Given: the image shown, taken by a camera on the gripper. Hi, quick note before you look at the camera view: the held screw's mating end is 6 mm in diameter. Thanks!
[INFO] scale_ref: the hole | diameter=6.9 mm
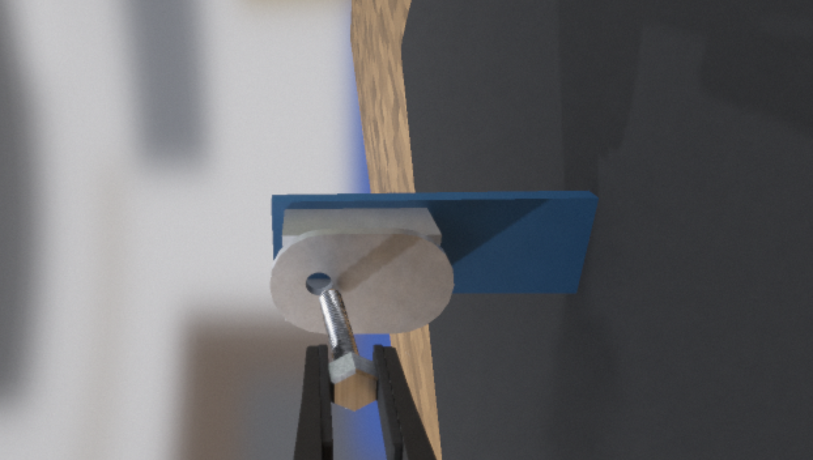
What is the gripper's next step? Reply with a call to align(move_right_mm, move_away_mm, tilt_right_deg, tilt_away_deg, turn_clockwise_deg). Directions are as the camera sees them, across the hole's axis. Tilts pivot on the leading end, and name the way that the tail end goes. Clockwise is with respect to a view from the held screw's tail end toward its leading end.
align(-2.7, -3.4, -6, 1, 0)
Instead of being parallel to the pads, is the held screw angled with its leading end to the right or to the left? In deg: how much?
left, 6 deg
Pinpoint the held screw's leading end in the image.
(330, 297)
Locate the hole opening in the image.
(318, 284)
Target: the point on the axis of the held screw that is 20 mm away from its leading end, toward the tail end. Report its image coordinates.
(343, 346)
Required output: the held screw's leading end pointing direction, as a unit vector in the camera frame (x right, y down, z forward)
[-0.05, -0.38, 0.93]
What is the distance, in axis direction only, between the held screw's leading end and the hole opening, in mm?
1.5 mm
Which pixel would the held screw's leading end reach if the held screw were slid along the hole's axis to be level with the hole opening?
(330, 294)
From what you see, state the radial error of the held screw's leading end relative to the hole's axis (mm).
4.4 mm
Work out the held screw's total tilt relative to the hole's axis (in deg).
6 deg
